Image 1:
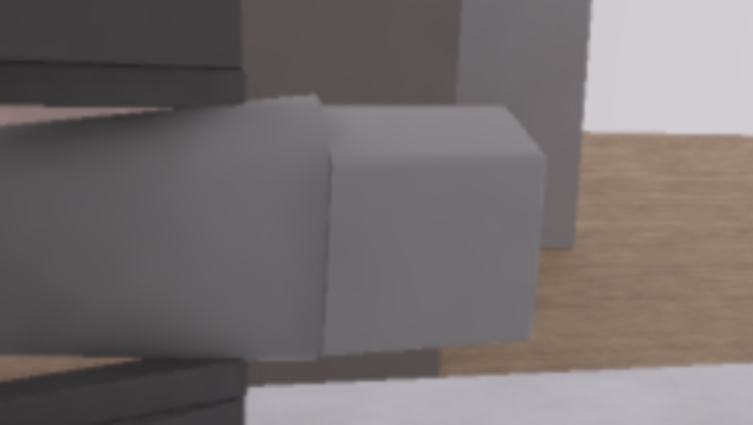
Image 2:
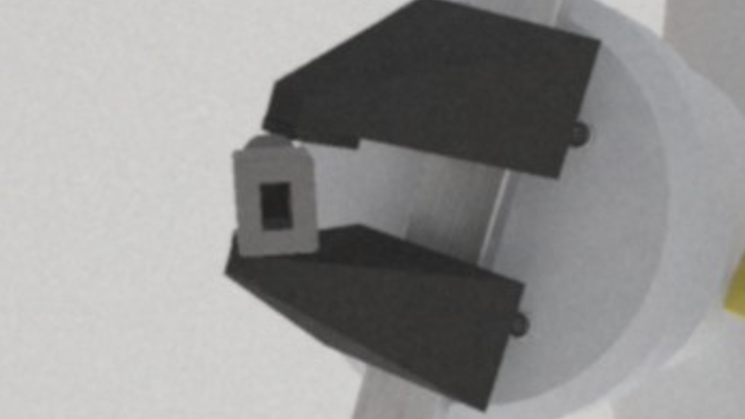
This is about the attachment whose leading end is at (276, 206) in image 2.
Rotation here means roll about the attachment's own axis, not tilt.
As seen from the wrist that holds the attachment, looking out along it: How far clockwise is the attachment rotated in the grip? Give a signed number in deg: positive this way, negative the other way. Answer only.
18
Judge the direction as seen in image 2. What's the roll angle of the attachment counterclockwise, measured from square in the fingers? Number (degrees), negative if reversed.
18
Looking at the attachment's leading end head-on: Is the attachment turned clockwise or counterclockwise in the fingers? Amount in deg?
18 degrees counterclockwise
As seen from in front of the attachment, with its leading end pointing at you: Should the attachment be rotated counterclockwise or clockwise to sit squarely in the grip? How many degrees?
18 degrees clockwise
